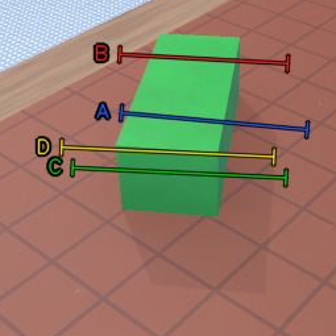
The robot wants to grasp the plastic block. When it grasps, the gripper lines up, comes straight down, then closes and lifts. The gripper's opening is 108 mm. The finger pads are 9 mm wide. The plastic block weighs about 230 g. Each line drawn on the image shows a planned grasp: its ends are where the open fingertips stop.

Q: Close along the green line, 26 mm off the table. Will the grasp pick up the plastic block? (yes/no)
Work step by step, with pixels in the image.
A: Open fingertips: [72, 167] and [285, 177]
Way in: clear.
The fingers overlap it by 16 mm from their tips.
Width at the pads: 50 mm
Once gripped, the pads press on it head-on.
Weight: about 230 g
Center of mass: [186, 116], 59 mm horizontally from the middle of where it's gripped
The pads can hold that.
Answer: yes
